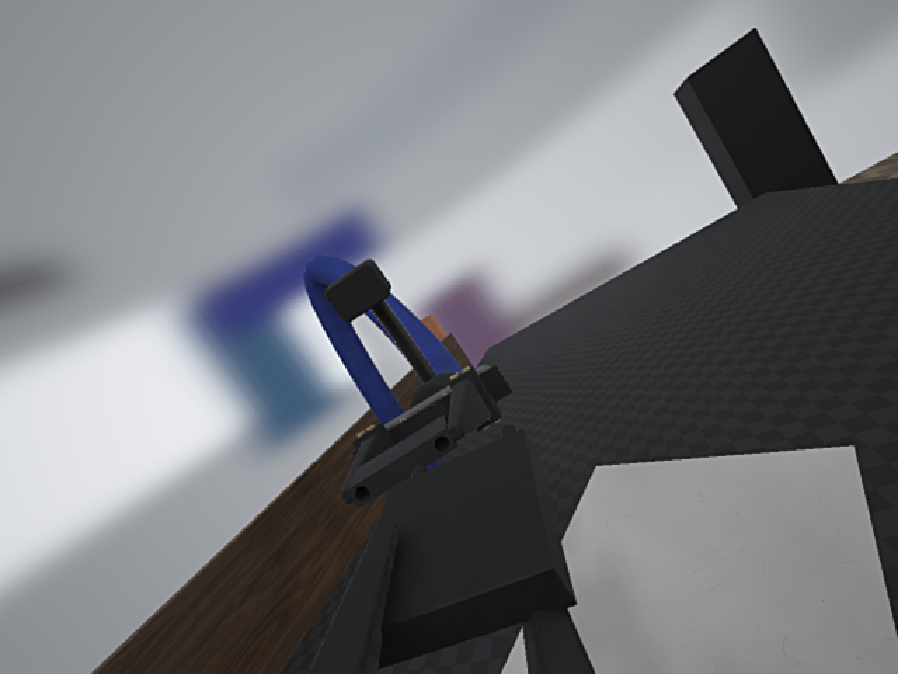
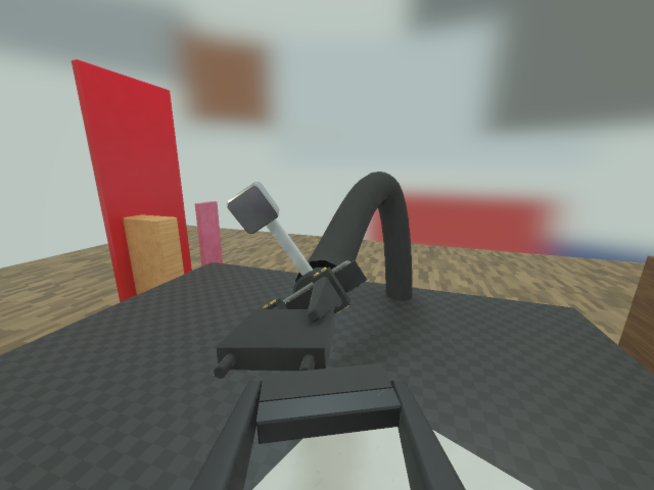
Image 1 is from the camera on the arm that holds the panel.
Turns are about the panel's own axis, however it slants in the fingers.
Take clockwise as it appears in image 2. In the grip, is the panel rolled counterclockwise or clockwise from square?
clockwise
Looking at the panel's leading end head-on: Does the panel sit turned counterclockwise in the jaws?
no
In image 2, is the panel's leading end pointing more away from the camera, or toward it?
toward
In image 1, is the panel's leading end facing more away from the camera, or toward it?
away
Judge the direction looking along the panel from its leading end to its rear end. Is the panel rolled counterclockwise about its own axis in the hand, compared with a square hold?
no
